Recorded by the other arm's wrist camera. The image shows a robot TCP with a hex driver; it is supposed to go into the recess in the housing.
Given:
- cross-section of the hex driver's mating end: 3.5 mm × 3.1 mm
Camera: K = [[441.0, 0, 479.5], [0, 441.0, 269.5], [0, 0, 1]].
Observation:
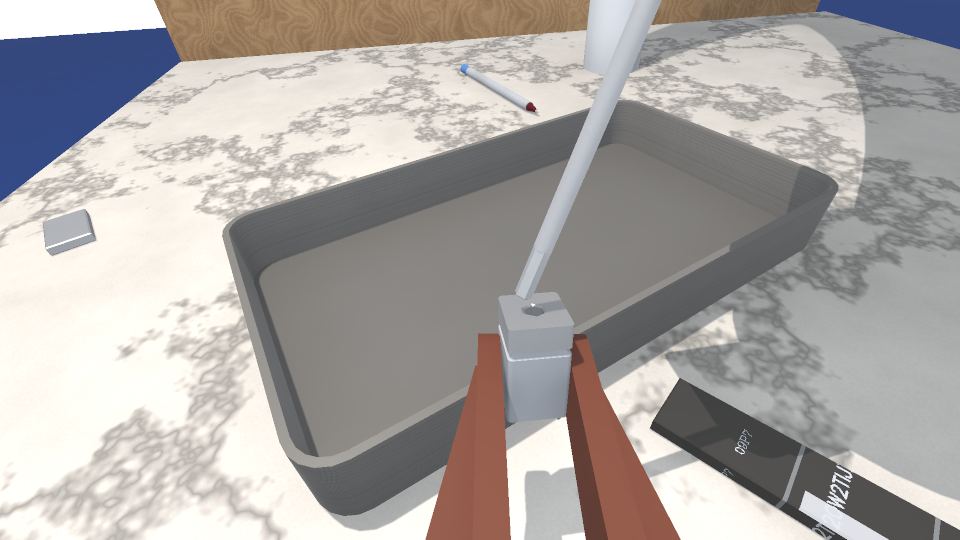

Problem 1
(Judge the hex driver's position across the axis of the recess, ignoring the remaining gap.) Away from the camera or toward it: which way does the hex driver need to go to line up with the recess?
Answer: away
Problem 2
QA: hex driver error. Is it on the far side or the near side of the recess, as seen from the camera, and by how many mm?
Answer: Near side, 1.0 mm
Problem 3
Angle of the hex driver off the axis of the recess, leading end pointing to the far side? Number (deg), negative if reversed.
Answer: -4.7
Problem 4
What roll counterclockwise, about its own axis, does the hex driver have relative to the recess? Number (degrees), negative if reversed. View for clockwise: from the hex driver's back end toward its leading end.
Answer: -3.0
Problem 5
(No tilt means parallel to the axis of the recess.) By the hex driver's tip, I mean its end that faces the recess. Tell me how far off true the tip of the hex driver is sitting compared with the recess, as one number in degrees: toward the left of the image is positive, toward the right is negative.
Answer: 19.8°
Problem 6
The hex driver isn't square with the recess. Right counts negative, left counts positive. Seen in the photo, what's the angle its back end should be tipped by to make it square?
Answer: 19.8°
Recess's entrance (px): (534, 309)
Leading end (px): (522, 295)
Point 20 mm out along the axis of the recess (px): (537, 212)
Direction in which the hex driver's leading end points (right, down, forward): [-0.32, 0.87, 0.37]
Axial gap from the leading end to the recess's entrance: 3.7 mm
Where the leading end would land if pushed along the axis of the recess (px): (522, 312)
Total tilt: 20.3°
